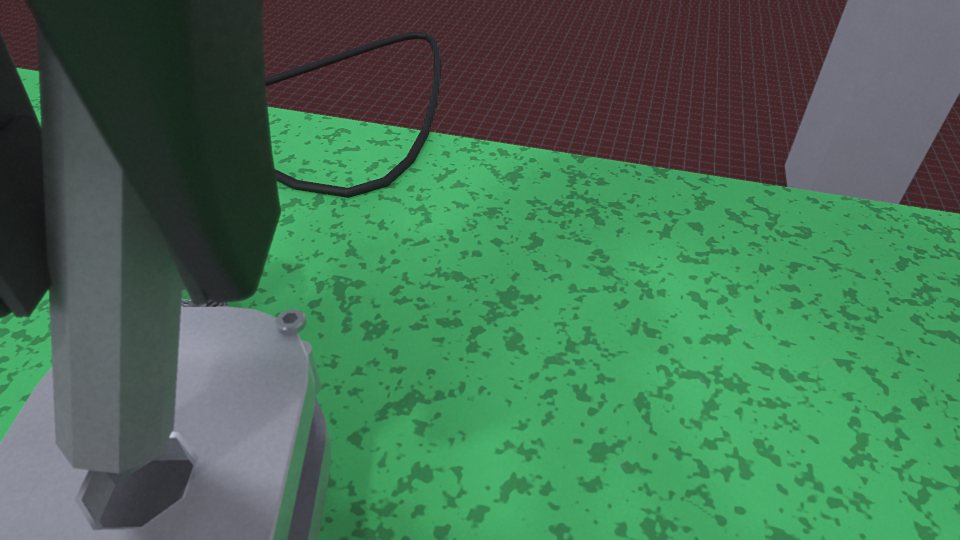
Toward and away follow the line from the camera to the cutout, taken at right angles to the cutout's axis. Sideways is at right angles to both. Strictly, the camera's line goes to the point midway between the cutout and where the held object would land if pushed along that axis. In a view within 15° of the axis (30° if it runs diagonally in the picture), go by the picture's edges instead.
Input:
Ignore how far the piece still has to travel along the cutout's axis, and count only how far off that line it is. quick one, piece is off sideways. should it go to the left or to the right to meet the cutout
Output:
to the left
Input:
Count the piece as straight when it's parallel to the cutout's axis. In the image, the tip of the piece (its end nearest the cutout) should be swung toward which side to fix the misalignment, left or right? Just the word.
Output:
right
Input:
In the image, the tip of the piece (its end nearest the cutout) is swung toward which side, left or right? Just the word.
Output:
left
